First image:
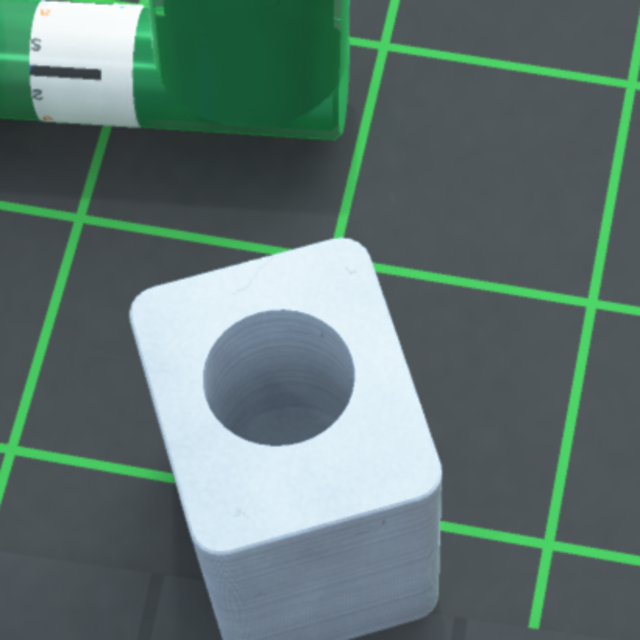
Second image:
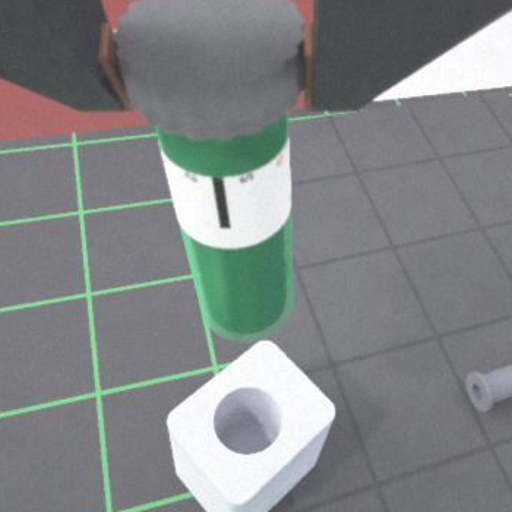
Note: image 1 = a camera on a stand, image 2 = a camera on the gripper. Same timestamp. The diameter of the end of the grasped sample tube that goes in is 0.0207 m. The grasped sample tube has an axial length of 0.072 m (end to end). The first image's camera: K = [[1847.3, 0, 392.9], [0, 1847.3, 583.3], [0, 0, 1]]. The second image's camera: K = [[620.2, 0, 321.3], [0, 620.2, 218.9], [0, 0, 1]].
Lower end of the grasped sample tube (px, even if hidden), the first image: [251, 56]
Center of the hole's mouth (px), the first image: [278, 376]
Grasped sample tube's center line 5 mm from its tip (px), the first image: [249, 23]
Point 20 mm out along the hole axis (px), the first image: [268, 307]
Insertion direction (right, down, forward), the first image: [0.01, 0.35, 0.94]
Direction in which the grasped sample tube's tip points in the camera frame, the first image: [-0.04, 0.44, 0.90]
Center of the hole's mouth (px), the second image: [248, 419]
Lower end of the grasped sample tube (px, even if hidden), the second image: [247, 303]
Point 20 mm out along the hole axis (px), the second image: [250, 394]
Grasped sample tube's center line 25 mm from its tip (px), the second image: [238, 236]
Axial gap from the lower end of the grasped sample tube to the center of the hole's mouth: 71.0 mm
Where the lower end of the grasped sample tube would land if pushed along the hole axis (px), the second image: [239, 416]
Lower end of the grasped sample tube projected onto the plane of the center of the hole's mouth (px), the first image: [293, 363]
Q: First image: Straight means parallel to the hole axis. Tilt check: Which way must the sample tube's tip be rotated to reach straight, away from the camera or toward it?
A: The tip must be rotated 5° away from the camera.
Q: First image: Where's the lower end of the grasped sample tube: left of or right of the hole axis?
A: Right
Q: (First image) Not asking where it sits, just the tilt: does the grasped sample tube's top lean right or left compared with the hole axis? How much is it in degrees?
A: Right, 4°
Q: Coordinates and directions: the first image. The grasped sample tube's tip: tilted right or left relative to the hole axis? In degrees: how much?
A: Left, 4°
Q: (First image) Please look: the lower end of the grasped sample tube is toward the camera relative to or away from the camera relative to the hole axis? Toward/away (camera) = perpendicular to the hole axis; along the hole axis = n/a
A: Away
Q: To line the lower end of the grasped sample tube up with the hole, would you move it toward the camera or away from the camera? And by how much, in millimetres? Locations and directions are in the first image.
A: Toward, 1.8 mm
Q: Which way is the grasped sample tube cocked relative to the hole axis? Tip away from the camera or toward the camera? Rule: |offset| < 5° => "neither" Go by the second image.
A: neither
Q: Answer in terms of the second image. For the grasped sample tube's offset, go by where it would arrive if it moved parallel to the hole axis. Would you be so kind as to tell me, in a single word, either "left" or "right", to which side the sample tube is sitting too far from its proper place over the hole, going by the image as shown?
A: left
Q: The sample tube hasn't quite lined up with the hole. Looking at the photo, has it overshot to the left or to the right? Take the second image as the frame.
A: It has overshot to the left.
